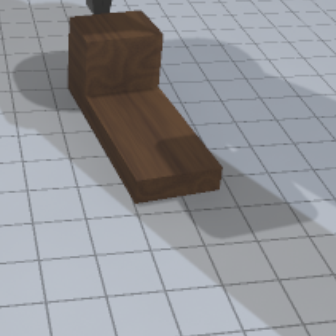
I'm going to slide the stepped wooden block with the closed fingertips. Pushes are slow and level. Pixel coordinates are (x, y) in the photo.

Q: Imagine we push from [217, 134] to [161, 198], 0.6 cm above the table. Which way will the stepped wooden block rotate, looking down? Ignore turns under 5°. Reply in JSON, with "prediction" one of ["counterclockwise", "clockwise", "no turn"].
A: {"prediction": "clockwise"}
